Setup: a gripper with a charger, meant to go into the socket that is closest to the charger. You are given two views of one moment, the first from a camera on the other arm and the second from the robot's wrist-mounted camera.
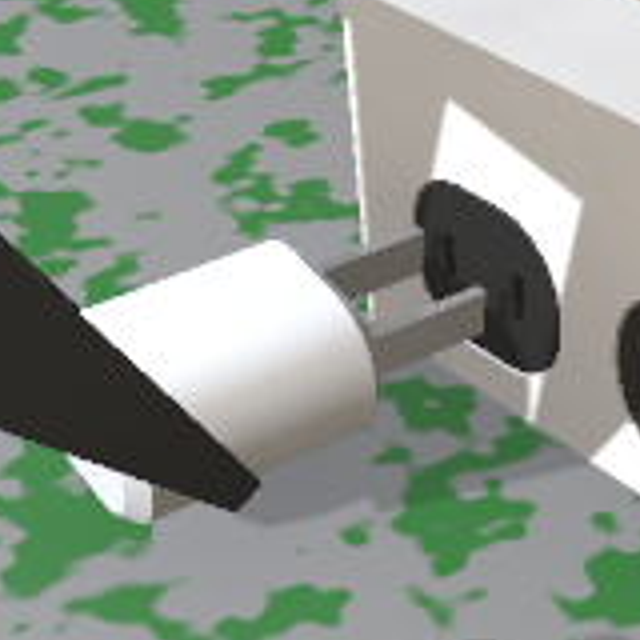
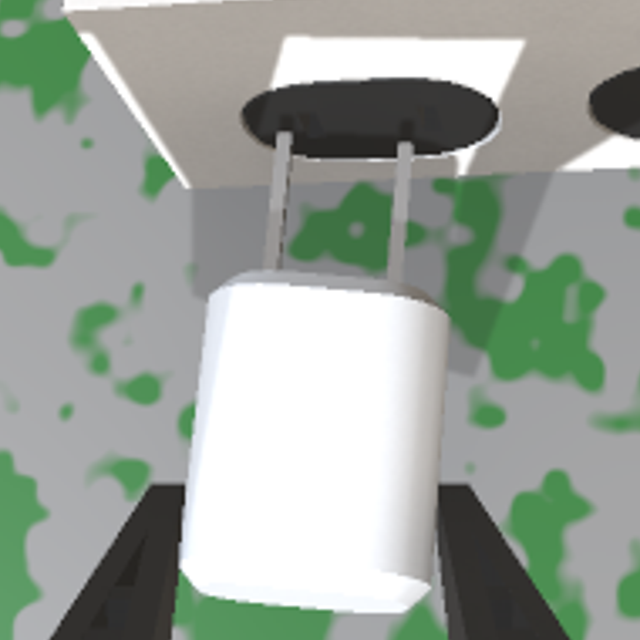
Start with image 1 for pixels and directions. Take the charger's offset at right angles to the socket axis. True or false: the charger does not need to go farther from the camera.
True
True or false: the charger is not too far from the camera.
False
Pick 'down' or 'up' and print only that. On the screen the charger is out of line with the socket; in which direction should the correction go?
down
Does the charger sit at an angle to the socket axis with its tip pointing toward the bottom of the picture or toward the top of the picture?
down
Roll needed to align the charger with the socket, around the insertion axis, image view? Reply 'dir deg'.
ccw 11
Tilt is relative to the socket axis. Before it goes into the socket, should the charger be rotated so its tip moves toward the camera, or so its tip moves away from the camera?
It should be rotated so its tip moves away from the camera.
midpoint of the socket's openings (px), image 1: [483, 278]
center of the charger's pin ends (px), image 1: [452, 277]
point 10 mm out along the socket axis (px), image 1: [415, 309]
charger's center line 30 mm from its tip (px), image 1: [225, 370]
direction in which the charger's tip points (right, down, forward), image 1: [0.77, -0.35, 0.53]
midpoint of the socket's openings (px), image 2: [370, 121]
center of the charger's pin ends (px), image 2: [344, 145]
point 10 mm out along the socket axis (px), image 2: [369, 210]
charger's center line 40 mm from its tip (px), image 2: [309, 521]
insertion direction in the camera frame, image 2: [0.02, -0.93, 0.37]
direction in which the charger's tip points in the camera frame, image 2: [0.09, -0.94, 0.34]
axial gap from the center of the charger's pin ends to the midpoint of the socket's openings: 2.6 mm
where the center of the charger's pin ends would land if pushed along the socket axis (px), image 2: [345, 123]
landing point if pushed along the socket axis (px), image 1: [469, 270]
